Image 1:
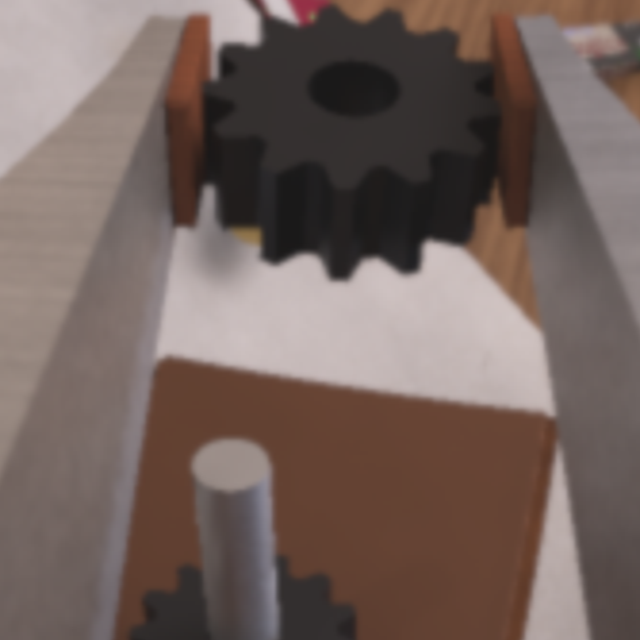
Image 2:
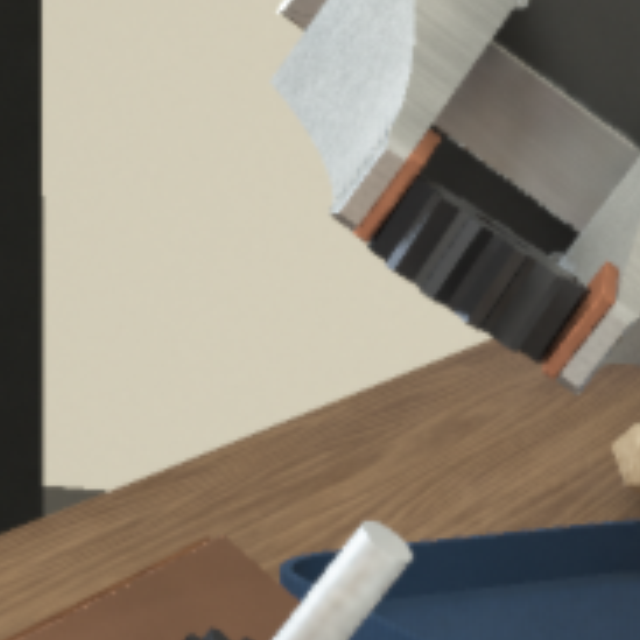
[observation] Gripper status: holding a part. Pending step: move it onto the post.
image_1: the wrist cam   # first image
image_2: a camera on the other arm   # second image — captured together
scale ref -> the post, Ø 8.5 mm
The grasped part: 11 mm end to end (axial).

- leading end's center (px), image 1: (348, 179)
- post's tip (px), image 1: (230, 464)
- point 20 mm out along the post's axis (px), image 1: (221, 324)
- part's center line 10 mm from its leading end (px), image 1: (353, 99)
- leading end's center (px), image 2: (454, 302)
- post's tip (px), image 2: (387, 540)
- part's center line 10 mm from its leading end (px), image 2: (496, 240)
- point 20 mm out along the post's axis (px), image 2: (471, 432)
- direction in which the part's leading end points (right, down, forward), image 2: [-0.55, 0.83, 0.10]
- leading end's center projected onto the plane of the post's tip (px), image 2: (306, 498)
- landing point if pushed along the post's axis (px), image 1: (348, 438)
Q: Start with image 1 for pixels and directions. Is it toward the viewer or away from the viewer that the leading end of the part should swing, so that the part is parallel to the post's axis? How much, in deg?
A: toward, 10°
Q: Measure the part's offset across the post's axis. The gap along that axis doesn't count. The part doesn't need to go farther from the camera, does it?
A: No, it doesn't.
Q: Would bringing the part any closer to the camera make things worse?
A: No
